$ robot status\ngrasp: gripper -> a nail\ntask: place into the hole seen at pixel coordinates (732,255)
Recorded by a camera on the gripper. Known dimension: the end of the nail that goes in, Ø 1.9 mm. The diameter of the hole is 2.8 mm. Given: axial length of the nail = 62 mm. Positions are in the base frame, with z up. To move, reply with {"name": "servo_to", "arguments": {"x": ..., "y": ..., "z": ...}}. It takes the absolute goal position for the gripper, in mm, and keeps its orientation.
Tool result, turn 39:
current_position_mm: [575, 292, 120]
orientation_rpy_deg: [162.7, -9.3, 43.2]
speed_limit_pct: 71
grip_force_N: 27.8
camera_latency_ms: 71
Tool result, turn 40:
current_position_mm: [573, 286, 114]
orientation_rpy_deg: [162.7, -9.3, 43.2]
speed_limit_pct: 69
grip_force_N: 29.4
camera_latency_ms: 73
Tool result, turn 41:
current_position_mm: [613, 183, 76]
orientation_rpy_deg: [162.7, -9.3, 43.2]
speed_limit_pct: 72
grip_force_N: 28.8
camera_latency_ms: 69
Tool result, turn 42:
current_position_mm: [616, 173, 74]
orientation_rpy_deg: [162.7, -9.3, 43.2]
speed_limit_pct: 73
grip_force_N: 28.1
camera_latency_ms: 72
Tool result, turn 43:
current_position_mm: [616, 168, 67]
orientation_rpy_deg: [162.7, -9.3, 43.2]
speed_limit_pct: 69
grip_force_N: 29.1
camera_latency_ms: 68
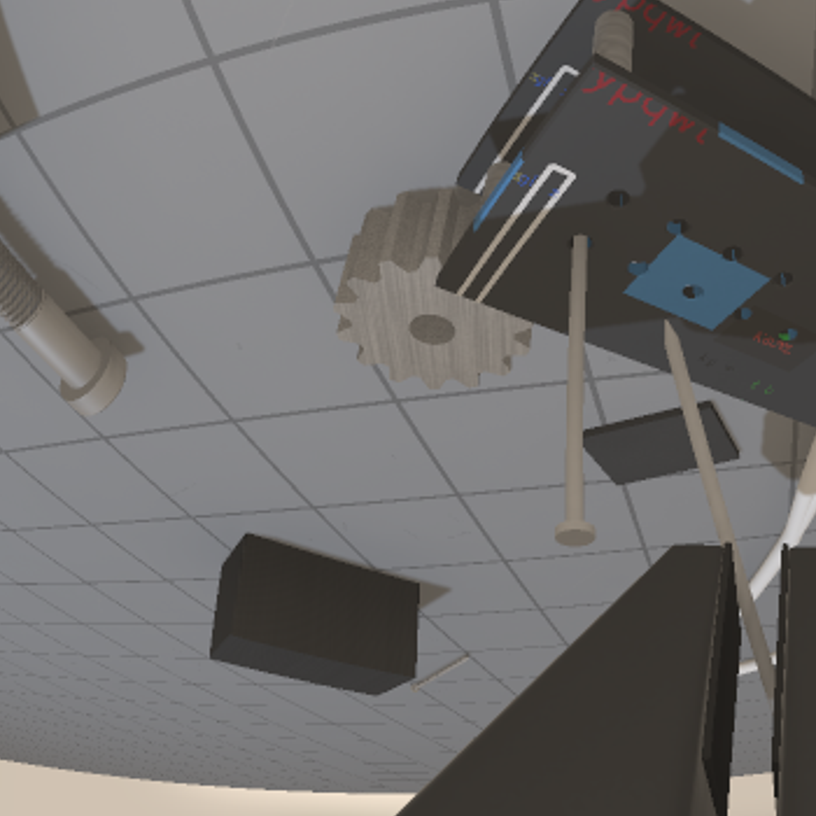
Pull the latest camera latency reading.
68 ms
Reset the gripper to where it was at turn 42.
{"name": "servo_to", "arguments": {"x": 616, "y": 173, "z": 74}}
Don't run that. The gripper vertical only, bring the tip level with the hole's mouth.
{"name": "servo_to", "arguments": {"x": 616, "y": 168, "z": 57}}
